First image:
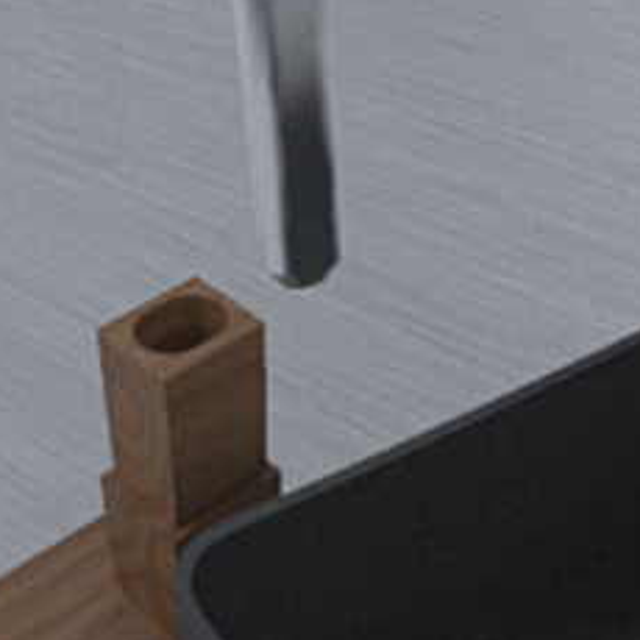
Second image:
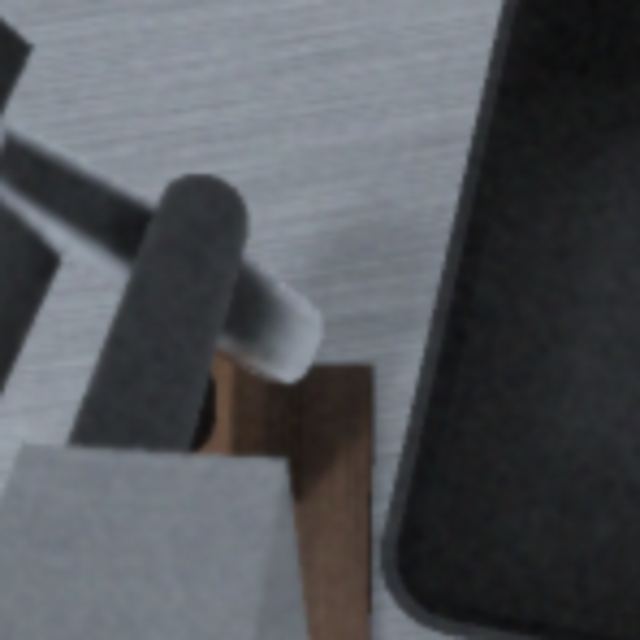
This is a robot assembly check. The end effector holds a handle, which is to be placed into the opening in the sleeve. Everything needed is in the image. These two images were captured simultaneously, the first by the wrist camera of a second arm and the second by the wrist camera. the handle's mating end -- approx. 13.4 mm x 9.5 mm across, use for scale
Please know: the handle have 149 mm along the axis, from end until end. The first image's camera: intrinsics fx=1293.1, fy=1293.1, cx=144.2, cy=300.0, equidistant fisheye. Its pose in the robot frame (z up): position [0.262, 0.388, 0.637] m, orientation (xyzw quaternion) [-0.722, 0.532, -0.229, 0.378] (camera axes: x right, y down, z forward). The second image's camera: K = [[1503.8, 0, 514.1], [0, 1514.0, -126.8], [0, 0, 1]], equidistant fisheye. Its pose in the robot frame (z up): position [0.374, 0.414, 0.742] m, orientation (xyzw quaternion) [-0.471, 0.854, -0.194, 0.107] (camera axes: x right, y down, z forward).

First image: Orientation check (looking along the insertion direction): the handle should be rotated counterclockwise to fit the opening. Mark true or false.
True
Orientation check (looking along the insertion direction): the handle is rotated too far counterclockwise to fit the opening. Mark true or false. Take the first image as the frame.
False
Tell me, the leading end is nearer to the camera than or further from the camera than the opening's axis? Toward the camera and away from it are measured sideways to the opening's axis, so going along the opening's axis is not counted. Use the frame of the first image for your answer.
nearer
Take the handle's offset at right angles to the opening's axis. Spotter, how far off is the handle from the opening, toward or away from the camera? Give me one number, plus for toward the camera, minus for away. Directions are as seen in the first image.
+10.6 mm
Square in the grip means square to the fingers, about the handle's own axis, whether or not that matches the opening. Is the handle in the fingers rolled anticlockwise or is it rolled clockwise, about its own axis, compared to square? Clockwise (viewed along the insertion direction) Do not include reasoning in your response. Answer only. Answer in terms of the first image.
clockwise
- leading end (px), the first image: (304, 277)
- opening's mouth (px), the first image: (180, 324)
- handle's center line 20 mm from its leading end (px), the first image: (295, 162)
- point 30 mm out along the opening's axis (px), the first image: (169, 173)
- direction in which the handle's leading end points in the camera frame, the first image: [0.13, 0.83, 0.54]
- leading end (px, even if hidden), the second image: (293, 343)
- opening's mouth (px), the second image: (175, 405)
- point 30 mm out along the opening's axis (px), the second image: (130, 383)
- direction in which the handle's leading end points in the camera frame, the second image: [0.10, 0.43, 0.90]
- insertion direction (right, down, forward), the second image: [0.00, 0.43, 0.90]
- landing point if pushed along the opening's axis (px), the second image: (307, 358)
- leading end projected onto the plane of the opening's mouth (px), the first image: (304, 360)
